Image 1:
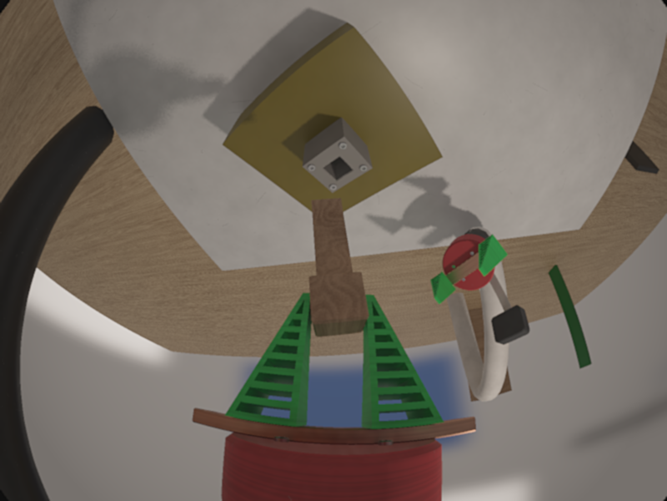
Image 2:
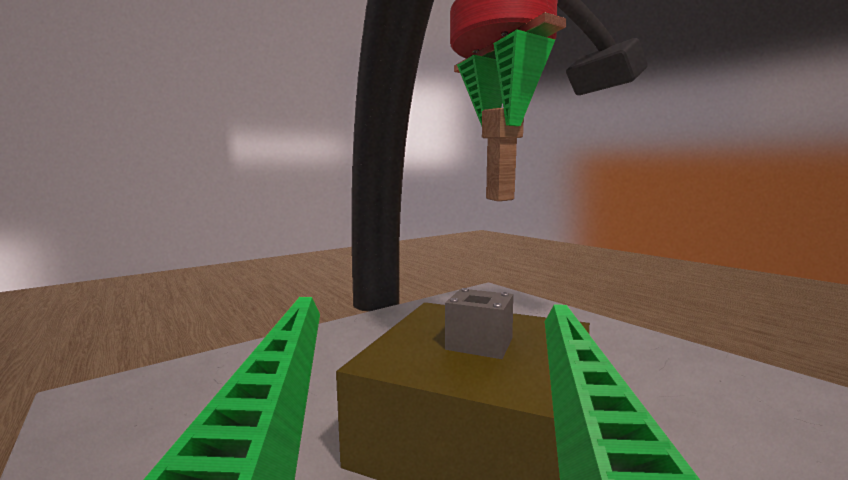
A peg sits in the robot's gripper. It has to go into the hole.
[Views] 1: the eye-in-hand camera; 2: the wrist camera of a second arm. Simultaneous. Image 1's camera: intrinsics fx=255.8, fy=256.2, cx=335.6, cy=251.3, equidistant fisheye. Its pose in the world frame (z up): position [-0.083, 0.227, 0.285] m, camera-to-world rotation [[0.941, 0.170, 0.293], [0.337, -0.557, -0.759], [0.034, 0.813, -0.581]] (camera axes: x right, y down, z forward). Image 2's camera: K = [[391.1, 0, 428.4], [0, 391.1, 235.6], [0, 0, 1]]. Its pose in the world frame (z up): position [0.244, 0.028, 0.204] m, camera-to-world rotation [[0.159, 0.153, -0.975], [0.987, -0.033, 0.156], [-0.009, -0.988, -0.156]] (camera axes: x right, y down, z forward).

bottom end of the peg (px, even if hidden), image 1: (326, 207)
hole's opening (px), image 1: (338, 169)
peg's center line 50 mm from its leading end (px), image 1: (335, 290)
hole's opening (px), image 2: (477, 298)
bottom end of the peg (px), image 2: (500, 199)
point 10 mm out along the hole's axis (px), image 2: (477, 286)
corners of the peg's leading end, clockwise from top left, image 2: (487, 199), (501, 198), (512, 200), (498, 201)
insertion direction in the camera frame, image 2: [0.01, 0.99, 0.16]
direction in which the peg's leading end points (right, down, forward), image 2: [0.01, 0.97, 0.24]
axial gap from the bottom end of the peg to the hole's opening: 74 mm
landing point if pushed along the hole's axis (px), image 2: (498, 290)
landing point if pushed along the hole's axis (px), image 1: (325, 141)
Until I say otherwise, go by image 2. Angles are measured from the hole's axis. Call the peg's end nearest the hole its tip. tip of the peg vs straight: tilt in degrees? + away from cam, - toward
+5°
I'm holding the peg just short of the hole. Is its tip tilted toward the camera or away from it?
Away from the camera.
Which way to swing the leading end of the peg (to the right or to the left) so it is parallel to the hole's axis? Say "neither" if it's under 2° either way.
neither
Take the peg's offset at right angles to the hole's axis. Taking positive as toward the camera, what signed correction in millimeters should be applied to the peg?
+24 mm
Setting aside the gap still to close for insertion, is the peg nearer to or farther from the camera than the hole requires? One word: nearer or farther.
farther
